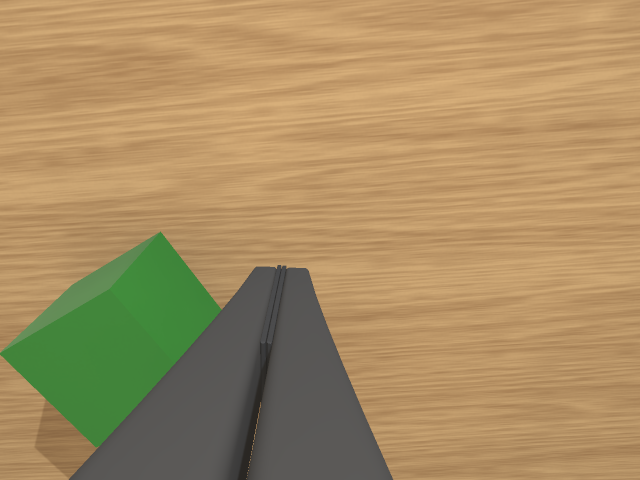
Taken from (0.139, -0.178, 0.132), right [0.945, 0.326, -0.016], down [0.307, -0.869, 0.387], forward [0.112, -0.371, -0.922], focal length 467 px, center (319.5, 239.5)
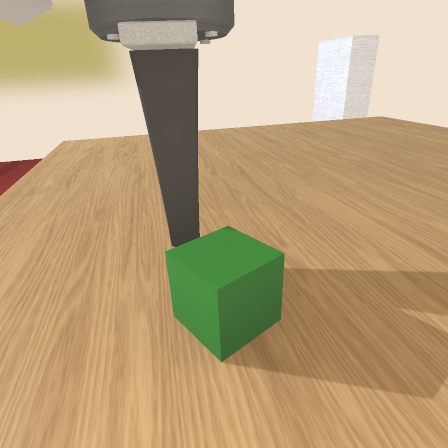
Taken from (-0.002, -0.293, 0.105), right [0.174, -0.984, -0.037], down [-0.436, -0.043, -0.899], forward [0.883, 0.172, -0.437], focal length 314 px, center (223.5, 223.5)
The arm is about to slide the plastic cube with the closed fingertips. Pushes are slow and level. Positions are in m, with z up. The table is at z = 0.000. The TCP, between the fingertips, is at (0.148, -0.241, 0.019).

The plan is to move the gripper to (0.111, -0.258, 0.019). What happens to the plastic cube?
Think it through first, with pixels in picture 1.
The push goes from (281, 290) to (139, 301).
In picture 1, it goes mostly left.
The center of mass is at (129, 334).
The push's line passes above the center of mass.
Pushing left, above the center of mass, turns it counterclockwise.
Answer: It slides, and turns counterclockwise by about 20° (seen from above).
